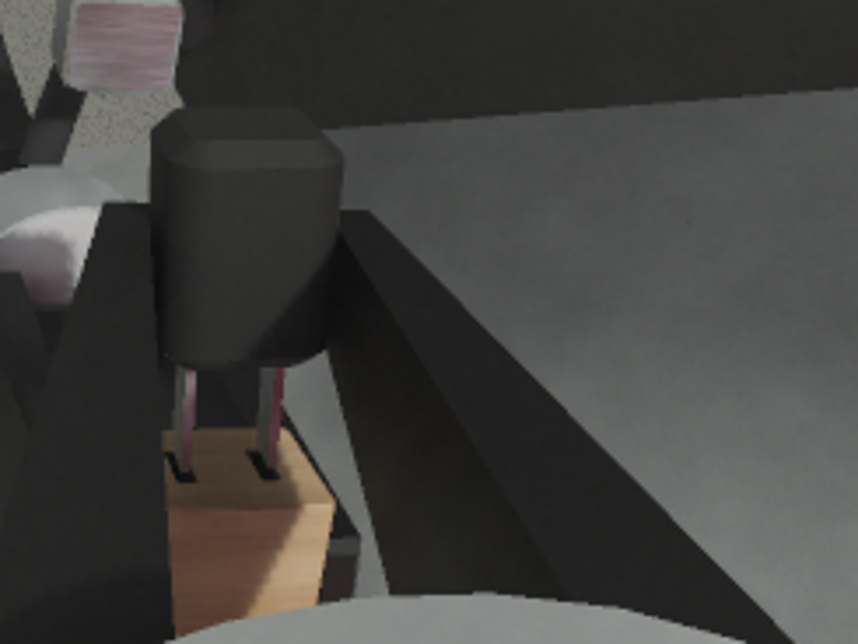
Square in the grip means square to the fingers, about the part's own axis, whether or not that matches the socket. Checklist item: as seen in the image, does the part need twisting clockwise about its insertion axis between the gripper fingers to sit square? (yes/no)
Yes

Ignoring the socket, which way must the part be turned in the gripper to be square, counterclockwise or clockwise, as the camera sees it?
It must be turned clockwise in the gripper.

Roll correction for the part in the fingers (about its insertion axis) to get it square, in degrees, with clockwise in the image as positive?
9°

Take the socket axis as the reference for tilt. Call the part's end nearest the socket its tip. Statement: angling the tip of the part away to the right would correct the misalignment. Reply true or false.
false

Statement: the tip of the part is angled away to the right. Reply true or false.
true

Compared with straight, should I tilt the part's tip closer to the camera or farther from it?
Closer to the camera.

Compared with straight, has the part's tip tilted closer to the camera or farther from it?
Farther from the camera.
